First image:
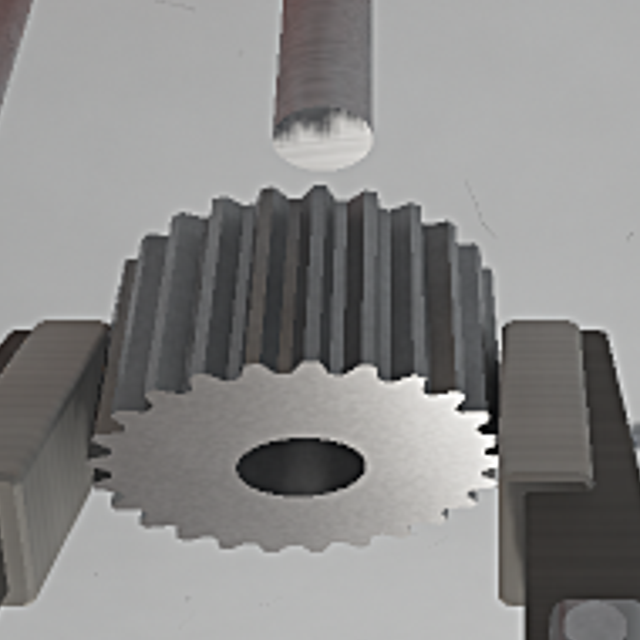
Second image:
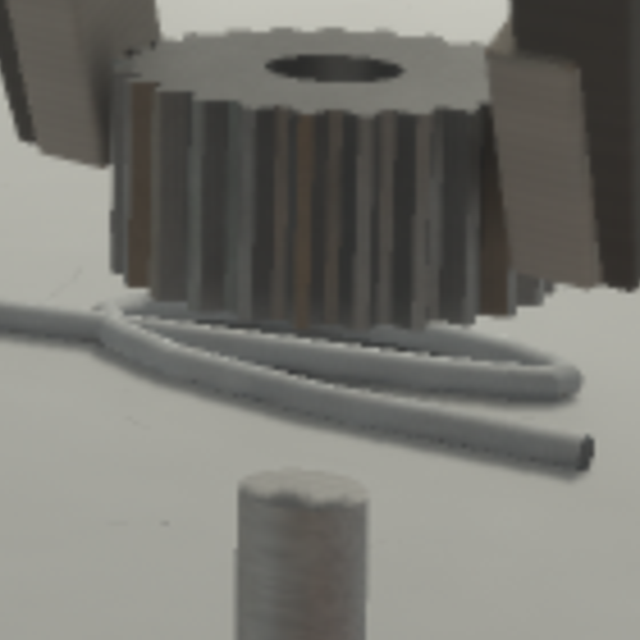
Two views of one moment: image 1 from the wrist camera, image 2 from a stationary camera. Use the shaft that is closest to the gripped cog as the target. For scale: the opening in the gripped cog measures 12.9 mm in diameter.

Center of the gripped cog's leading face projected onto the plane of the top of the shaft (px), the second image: (326, 484)
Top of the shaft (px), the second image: (302, 489)
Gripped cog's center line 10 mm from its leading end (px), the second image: (332, 167)
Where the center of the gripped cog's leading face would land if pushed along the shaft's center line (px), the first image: (316, 154)
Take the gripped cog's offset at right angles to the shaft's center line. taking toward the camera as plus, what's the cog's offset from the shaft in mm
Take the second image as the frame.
-2.1 mm
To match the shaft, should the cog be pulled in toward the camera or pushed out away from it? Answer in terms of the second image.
Pulled in
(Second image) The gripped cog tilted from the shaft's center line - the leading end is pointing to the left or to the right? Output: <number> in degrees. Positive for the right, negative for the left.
-0.3
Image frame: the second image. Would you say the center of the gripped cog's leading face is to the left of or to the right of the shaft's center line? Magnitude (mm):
Right, 2.2 mm
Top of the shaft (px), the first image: (322, 139)
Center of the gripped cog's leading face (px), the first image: (310, 299)
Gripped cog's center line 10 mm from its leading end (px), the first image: (306, 381)
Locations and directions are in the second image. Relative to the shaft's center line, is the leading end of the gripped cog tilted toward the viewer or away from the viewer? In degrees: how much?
Away, 0.2 degrees
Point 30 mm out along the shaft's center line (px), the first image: (313, 359)
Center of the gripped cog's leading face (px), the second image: (329, 271)
